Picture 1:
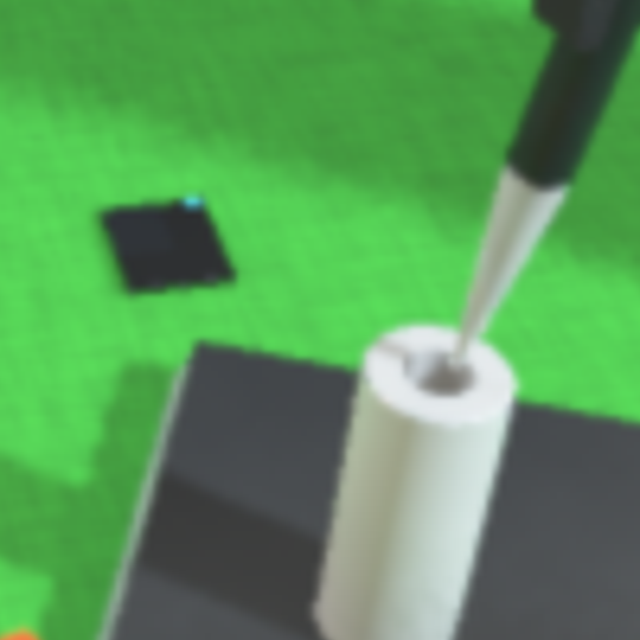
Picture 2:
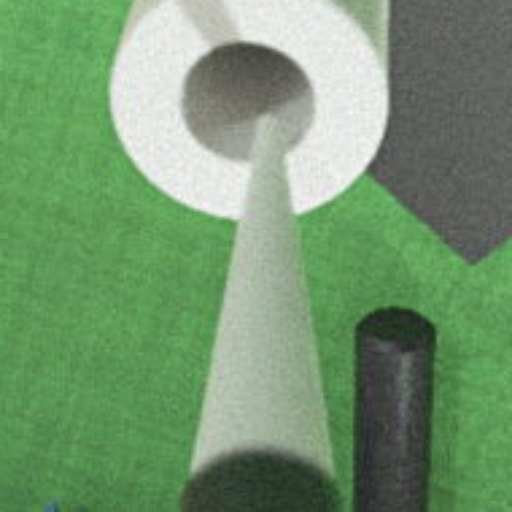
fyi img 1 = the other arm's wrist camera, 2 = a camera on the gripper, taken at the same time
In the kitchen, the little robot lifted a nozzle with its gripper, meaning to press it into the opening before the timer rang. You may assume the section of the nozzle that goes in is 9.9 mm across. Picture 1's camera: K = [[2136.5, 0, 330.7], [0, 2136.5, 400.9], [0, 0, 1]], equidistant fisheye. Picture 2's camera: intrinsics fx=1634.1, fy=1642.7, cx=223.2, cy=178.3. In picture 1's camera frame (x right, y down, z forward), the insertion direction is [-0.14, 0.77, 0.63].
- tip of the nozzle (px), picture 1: (455, 365)
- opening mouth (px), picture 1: (439, 372)
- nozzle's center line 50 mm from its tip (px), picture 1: (560, 118)
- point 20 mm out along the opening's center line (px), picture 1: (461, 269)
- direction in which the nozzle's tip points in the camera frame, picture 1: [-0.26, 0.69, 0.67]
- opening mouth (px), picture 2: (247, 103)
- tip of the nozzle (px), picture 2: (269, 123)
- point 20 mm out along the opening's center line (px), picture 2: (226, 230)
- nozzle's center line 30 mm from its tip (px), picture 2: (264, 380)
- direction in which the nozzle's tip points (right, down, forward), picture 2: [0.03, -0.64, 0.77]
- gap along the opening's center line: 1.5 mm
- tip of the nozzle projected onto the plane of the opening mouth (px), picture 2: (270, 115)
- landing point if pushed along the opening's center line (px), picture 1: (453, 372)

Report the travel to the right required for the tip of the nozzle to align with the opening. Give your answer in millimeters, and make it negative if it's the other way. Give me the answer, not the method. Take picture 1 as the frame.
-2.2

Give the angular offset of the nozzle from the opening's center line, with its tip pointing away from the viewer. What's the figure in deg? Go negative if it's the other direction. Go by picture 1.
4

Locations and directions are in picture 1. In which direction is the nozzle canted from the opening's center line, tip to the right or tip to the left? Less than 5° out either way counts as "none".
left

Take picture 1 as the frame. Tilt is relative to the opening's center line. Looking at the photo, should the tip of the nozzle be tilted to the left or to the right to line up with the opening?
To the right.

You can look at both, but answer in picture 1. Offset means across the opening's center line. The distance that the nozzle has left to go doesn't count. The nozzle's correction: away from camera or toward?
Toward the camera.

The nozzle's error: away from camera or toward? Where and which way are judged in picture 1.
Away from the camera.
